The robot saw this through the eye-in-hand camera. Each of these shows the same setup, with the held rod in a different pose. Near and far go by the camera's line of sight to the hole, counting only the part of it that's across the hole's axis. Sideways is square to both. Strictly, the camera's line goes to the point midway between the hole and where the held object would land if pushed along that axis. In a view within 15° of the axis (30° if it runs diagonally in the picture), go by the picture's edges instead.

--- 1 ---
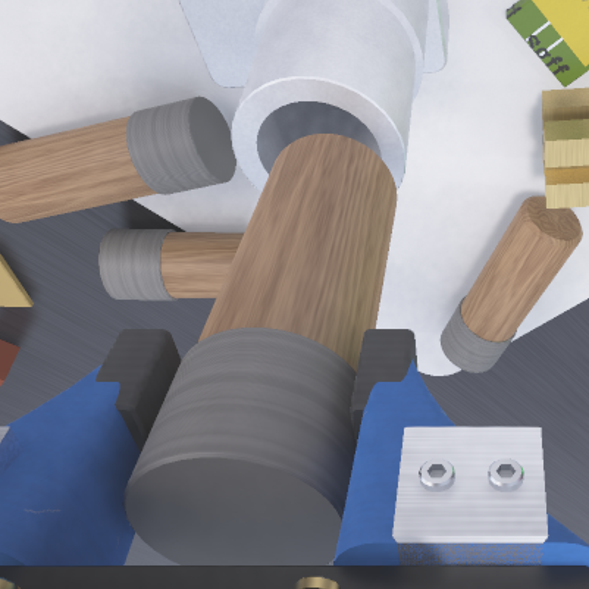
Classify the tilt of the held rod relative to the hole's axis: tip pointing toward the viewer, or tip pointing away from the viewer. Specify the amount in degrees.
away, 9 degrees
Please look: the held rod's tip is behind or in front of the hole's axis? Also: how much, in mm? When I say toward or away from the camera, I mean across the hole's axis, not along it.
in front, 2.1 mm
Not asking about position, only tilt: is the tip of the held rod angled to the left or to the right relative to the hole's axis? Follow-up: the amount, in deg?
right, 3 degrees
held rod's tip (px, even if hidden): [335, 188]
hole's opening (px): [320, 155]
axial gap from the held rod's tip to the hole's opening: 12.3 mm

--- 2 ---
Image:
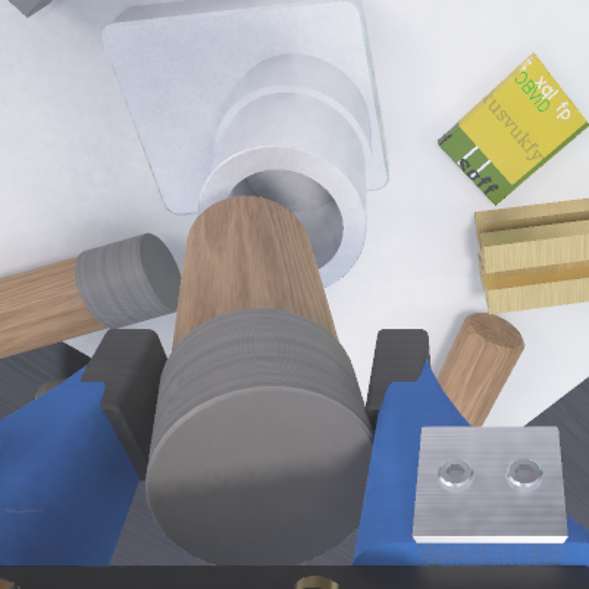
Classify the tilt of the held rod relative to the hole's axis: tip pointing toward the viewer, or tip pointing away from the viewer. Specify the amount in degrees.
away, 10 degrees
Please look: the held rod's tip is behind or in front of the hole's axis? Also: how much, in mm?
behind, 2.6 mm
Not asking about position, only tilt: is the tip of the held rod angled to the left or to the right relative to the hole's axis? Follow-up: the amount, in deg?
left, 6 degrees
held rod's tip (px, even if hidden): [250, 252]
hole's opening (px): [284, 225]
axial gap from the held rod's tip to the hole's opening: 12.9 mm

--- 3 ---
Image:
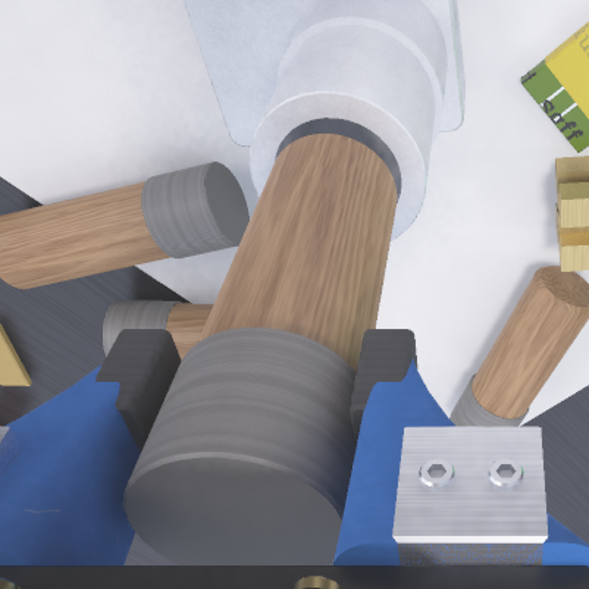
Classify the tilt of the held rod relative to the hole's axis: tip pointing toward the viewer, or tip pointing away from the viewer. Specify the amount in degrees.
0 degrees
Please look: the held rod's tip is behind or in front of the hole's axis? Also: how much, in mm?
0.0 mm
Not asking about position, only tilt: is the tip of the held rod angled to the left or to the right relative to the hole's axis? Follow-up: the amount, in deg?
0 degrees
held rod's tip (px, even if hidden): [335, 188]
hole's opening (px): [338, 178]
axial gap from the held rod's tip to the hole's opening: 4.5 mm

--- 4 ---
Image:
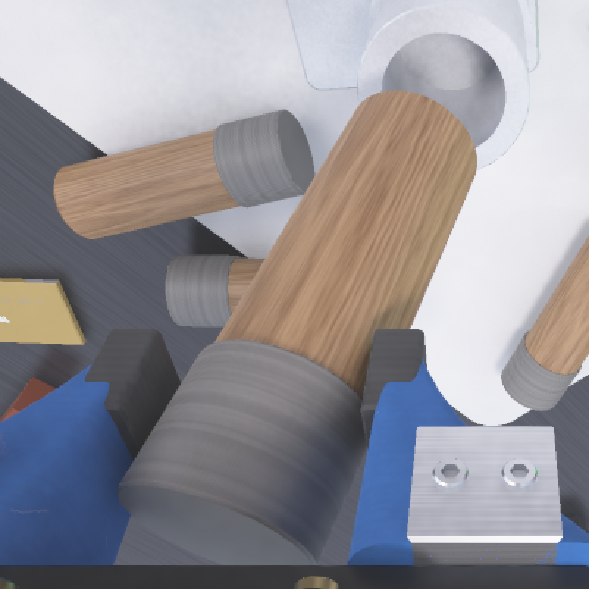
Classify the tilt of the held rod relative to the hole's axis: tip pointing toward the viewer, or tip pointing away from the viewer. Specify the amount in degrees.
toward, 14 degrees
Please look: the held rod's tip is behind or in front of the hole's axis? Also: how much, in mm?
behind, 1.2 mm
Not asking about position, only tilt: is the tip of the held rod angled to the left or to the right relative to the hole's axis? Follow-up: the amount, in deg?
right, 13 degrees
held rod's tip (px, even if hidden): [416, 144]
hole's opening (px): [443, 97]
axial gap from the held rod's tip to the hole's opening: 23.0 mm

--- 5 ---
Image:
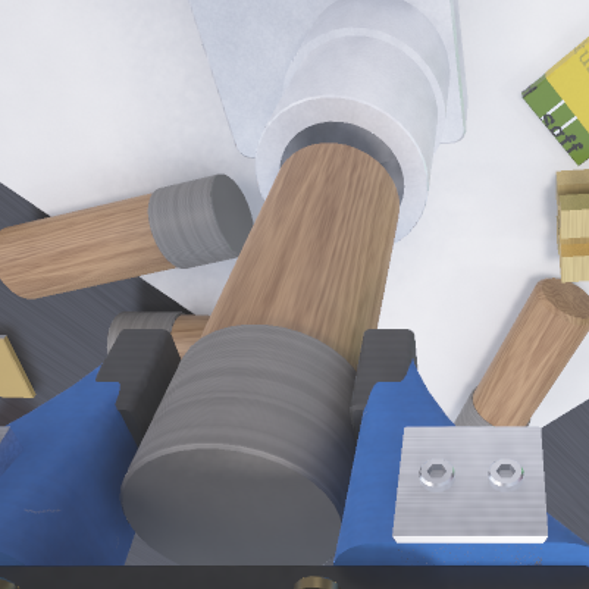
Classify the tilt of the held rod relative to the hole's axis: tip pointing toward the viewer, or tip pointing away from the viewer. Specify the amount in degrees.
0 degrees
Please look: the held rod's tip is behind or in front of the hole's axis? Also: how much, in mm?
behind, 0.3 mm
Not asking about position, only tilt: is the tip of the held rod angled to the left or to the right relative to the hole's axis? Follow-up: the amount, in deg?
0 degrees
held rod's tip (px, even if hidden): [338, 197]
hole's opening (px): [342, 181]
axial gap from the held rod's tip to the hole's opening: 7.2 mm

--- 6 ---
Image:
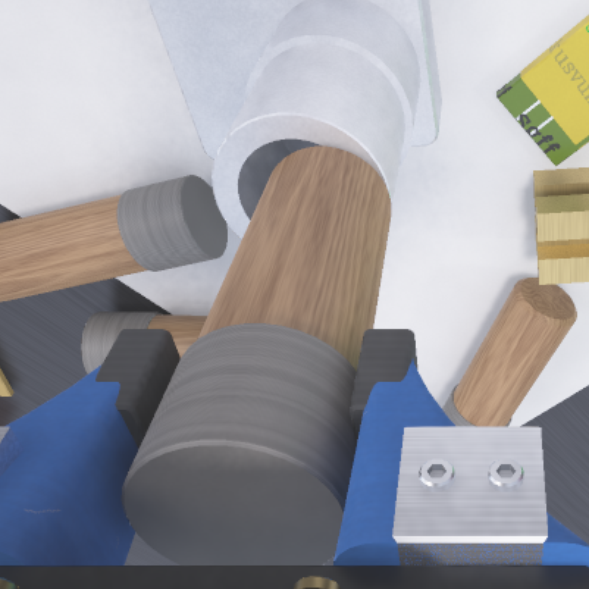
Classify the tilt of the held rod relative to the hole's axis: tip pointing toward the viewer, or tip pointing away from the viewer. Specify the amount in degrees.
away, 3 degrees
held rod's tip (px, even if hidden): [330, 201]
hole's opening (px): [302, 198]
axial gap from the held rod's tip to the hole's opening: 0.8 mm
